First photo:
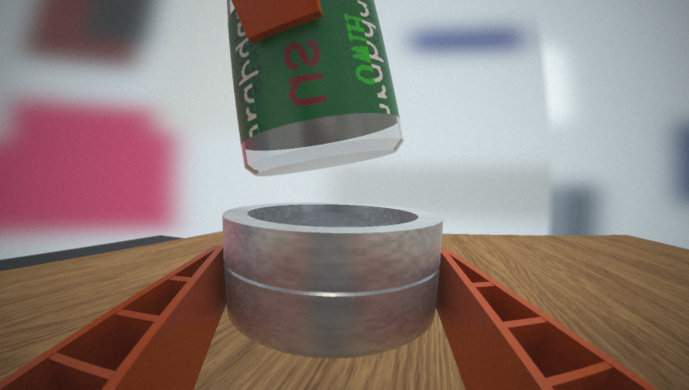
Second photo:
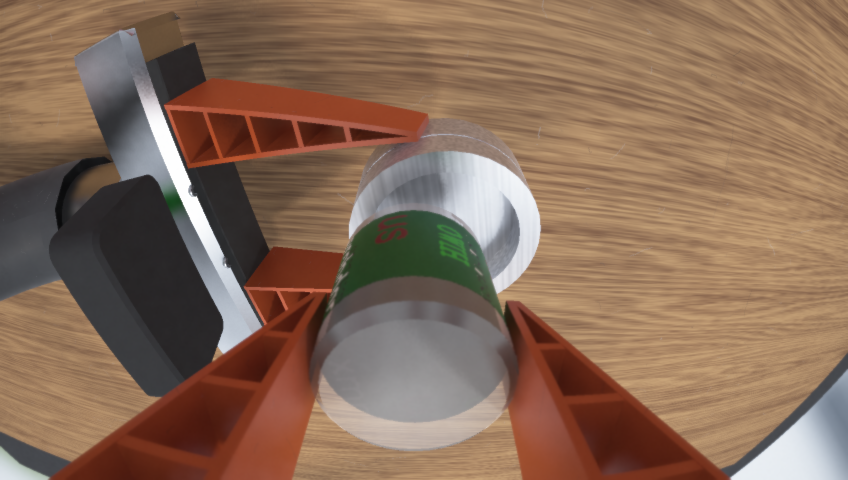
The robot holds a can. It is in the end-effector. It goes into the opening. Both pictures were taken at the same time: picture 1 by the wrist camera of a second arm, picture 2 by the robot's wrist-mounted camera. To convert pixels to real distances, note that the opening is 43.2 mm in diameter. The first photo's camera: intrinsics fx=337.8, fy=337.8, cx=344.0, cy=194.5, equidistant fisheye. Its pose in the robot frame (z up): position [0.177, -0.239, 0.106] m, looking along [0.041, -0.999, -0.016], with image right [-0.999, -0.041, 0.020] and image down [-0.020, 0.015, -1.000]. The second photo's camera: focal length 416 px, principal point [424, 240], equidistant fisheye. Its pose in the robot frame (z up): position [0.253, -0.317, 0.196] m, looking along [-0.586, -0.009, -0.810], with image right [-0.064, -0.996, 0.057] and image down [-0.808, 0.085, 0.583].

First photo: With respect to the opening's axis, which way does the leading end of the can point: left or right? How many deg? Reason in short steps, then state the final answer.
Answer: Leading end at [325, 163]
30 mm back along its center line: [305, 42]
If it were straight, that would be at [329, 38]
The difference has a component of 24.0 px left
At about 4.18 px/mm, that's 24.0 / 4.18 = 5.7 mm
Its tail end leans asin(5.7 / 30) = 11° that way, so its leading end points right
Answer: Right, 11 deg

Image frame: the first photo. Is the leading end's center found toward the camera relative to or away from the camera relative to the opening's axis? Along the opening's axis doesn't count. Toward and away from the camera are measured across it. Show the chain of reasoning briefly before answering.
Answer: The first photo: leading end at [325, 163], opening at [332, 212]
The second photo: leading end at [413, 266], opening at [445, 240]
Let g be the gap along the axis, d the offset away from the first photo's camera, and s the offset to the right in the first photo
s ≈ -1.9 mm
In the first photo it looks 11.1 mm out along the axis: 0.99 g + 0.13 d = 11.1
In the second photo it looks -8.8 mm across the axis (right is positive): 1.0 d + 0.06 s = -8.8
Solving: g = 12.4 mm, d = -8.7 mm
Answer: Toward

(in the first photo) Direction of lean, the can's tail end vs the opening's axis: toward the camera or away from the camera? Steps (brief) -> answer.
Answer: If it were straight, the can would be seen about 91° from end-on
It's seen about 94° from end-on
Its tail end leans 94 - 91 = 3° away from the camera, so its leading end points toward the camera
Answer: Away

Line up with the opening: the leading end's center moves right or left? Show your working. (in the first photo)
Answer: Leading end at [325, 163], opening at [332, 212]
Gap along the axis ≈ 12.3 mm
Pushed straight in, it lands at [324, 217]
Its miss has a component of 7.9 px left
Scale that way ≈ 4.14 px/mm
Offset = 7.9 / 4.14 = 1.9 mm
Answer: Right

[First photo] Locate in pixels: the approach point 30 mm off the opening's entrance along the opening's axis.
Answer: [335, 95]

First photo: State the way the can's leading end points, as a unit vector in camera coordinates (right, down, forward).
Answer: [0.17, 0.99, 0.03]

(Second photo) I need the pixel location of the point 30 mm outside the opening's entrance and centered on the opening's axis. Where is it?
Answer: [450, 317]

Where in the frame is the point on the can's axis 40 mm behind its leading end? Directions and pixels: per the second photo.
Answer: [414, 372]

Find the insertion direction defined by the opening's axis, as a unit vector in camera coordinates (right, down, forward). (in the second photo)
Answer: [0.00, -0.59, 0.81]

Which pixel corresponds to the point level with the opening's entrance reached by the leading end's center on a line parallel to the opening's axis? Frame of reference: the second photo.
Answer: [414, 238]
